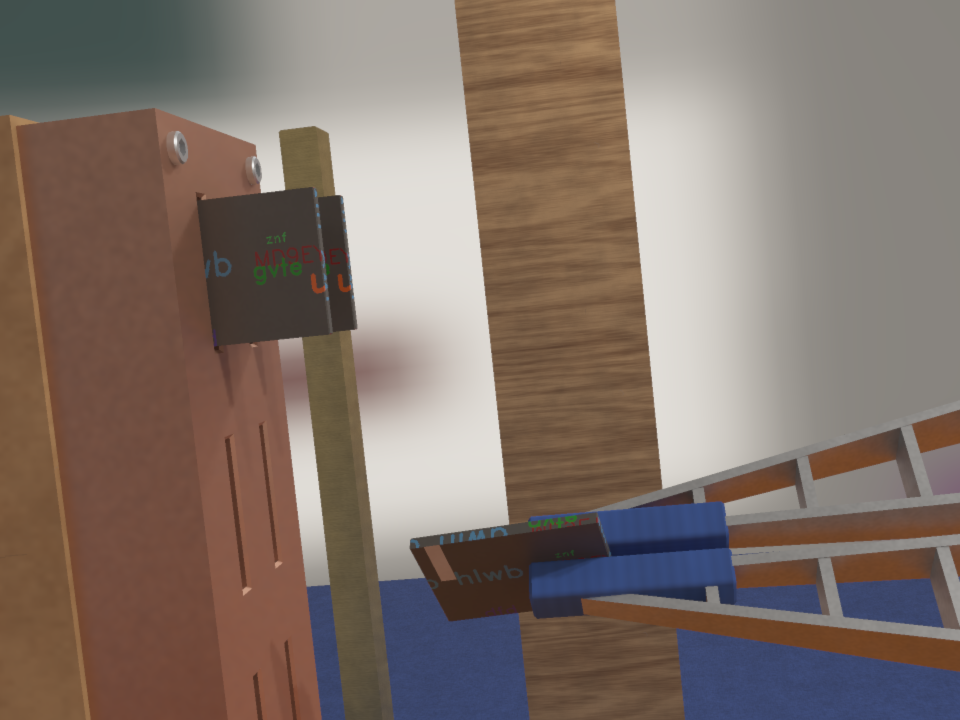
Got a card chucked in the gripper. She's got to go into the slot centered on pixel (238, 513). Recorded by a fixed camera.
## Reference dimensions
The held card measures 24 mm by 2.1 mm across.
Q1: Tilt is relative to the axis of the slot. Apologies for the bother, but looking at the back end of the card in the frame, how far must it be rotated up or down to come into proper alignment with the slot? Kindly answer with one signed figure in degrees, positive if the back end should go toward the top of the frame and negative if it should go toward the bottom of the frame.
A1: -3°
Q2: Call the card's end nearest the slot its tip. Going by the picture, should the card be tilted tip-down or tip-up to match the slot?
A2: tip-up
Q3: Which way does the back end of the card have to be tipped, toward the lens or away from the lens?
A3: Away from the lens
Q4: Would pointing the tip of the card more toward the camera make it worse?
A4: No
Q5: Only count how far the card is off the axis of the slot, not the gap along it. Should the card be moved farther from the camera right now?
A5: No
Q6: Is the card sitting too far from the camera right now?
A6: Yes
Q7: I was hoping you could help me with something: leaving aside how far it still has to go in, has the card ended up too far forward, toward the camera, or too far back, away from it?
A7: back
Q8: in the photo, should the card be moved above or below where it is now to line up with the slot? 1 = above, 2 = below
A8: 1
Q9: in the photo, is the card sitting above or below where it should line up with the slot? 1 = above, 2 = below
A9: 2
